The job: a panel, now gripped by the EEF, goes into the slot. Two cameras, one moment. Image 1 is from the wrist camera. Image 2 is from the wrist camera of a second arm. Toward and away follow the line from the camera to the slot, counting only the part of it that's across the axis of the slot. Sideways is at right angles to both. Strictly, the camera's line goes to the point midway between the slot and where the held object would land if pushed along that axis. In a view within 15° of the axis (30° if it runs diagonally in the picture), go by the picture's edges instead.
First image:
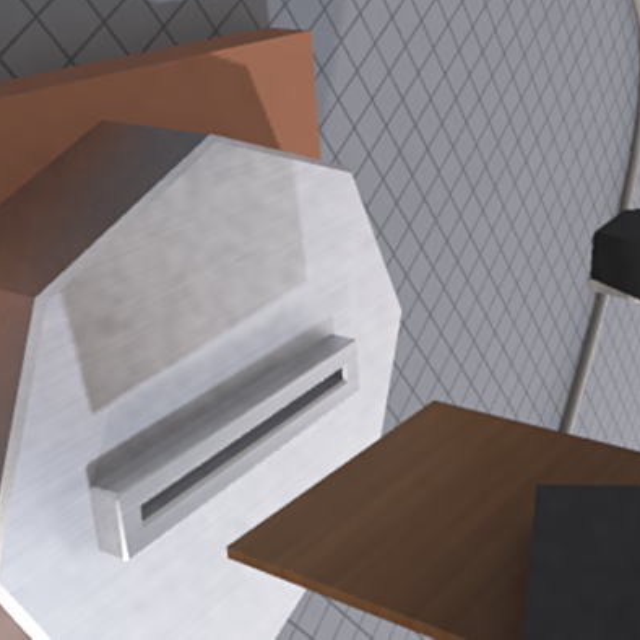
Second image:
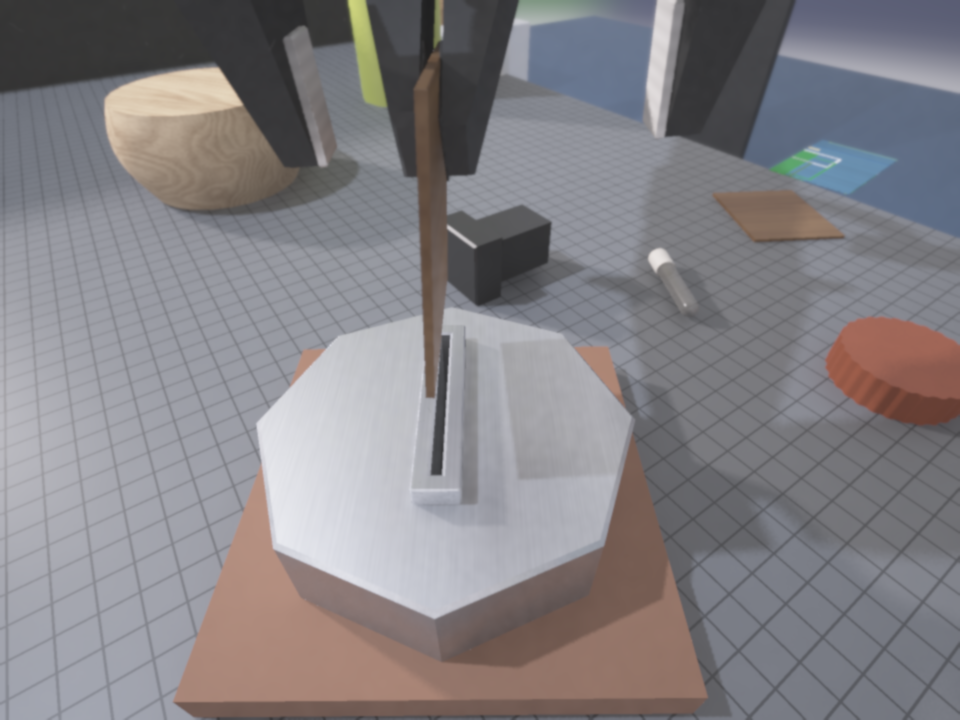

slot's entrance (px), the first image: (257, 435)
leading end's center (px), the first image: (342, 469)
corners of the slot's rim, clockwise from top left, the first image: (143, 506), (345, 367), (346, 380), (145, 522)
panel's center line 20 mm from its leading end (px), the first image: (436, 498)
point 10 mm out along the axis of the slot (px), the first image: (300, 448)
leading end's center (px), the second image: (438, 330)
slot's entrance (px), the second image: (441, 394)
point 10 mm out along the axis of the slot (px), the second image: (439, 368)
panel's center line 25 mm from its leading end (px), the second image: (436, 240)
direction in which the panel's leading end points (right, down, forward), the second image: [-0.04, 0.79, 0.61]
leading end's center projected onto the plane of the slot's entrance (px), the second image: (442, 387)
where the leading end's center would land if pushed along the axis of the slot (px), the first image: (247, 441)

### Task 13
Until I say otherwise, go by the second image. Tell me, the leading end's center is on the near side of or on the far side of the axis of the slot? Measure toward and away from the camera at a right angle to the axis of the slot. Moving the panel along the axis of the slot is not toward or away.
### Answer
far side

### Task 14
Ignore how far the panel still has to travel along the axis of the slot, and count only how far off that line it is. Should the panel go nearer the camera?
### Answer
Yes

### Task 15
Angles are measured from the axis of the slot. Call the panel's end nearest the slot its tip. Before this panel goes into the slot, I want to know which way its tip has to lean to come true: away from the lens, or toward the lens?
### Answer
Away from the lens

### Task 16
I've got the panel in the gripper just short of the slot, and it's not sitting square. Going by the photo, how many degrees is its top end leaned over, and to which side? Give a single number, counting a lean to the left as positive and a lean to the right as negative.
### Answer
-3°
